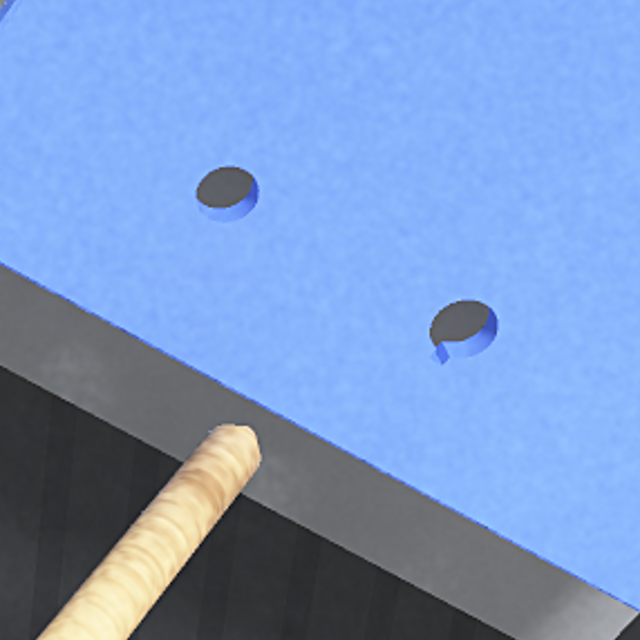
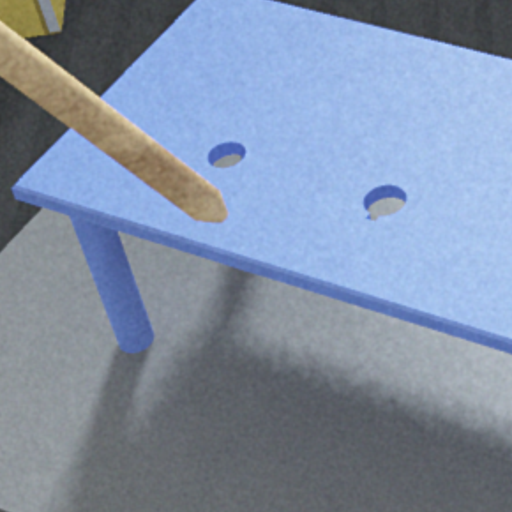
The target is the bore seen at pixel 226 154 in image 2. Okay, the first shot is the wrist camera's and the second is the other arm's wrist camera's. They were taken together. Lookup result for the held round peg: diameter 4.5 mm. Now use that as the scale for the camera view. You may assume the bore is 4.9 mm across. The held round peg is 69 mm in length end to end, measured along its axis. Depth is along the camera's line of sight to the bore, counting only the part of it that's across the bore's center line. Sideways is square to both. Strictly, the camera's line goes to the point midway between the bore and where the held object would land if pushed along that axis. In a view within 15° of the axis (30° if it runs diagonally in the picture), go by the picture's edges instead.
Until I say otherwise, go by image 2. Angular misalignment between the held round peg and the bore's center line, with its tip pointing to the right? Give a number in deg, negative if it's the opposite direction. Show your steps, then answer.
Tip at (223, 217)
30 mm back along its center line: (21, 64)
If it were straight, that would be at (164, 17)
The difference has a component of 153.5 px to the left
At about 9.94 px/mm, that's 153.5 / 9.94 = 15.4 mm
Its tail end leans asin(15.4 / 30) = 31° that way, so its tip points to the right
=> 31
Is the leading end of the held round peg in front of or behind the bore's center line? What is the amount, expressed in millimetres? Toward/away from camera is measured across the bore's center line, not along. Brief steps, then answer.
Image 2: tip at (223, 217), bore at (226, 154)
Image 1: tip at (245, 435), bore at (227, 194)
Let g be the gap along the axis, d the offset away from image 2's camera, and s the offset to the right in image 2
s ≈ -2.4 mm
In image 2 it looks -6.9 mm out along the axis: 0.75 g + 0.66 d + 0.01 s = -6.9
In image 1 it looks 17.8 mm out along the axis: 0.5 g - 0.85 d + 0.17 s = 17.8
Solving: g = 6.4 mm, d = -17.7 mm
=> In front, 17.7 mm
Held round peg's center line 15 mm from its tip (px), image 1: (168, 531)
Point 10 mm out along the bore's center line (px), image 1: (253, 258)
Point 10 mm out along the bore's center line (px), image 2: (210, 96)
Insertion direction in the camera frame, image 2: [0.04, 0.76, 0.65]
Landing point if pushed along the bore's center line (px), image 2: (234, 254)
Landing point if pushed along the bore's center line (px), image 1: (229, 390)
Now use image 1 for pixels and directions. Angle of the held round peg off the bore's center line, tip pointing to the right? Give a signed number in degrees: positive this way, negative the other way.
29
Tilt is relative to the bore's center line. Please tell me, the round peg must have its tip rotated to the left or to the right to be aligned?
To the left.
